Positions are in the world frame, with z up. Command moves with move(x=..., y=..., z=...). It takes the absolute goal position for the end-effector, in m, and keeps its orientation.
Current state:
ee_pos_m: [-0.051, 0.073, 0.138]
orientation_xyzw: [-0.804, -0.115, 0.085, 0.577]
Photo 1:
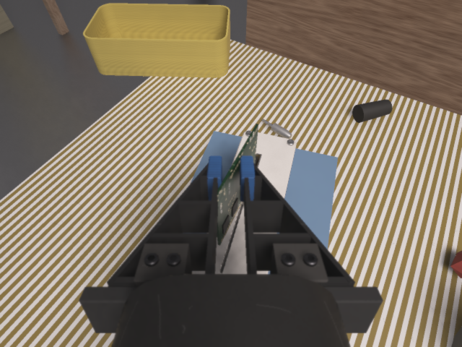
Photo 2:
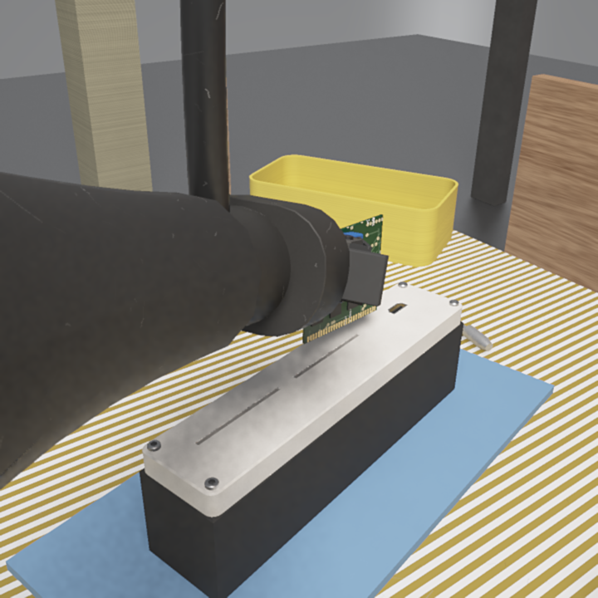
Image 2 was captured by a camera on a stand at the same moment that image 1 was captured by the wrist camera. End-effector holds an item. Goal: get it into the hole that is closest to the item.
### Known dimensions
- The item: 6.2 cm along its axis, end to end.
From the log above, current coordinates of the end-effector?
[-0.051, 0.073, 0.138]
